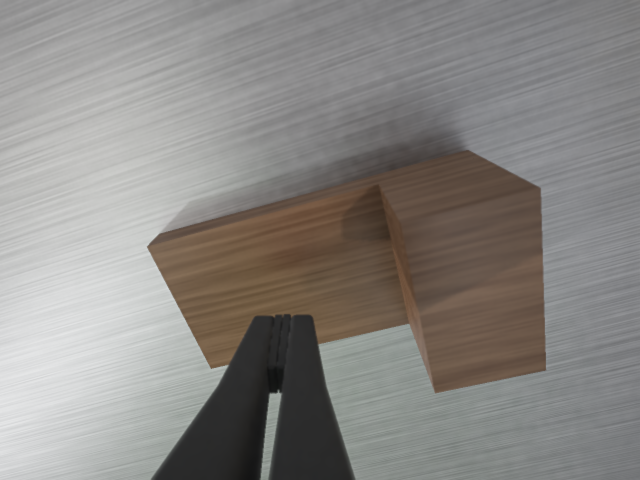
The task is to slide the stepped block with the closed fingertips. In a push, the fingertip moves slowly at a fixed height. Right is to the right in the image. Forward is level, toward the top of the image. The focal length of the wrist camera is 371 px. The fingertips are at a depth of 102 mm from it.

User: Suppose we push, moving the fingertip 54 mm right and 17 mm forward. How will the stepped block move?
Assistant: It slides along with almost no turn.

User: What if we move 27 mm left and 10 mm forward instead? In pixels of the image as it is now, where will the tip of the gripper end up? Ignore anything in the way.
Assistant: [177, 294]

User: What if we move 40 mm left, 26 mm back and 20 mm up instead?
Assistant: [124, 462]
